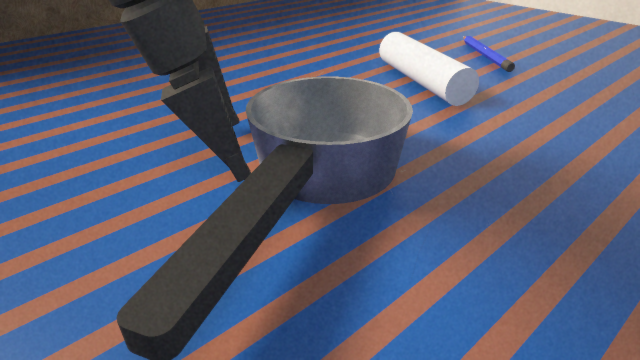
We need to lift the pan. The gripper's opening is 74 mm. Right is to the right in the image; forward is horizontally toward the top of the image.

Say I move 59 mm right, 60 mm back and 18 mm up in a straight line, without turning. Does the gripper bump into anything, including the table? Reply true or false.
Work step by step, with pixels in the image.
Path of the gripper's tip: (238, 147) to (317, 169)
Height above the table: 8 mm to 26 mm
After 33 mm, a finger hits the pan at (275, 171).
Answer: true
